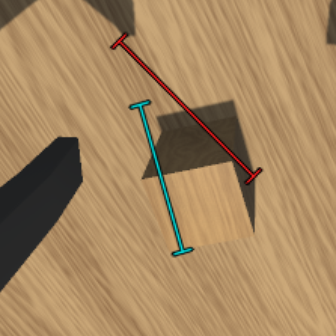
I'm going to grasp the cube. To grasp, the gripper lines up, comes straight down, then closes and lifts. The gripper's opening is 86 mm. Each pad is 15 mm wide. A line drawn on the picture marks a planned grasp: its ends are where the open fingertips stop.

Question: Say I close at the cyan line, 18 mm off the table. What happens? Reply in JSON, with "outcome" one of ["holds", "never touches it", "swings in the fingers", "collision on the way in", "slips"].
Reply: {"outcome": "holds"}
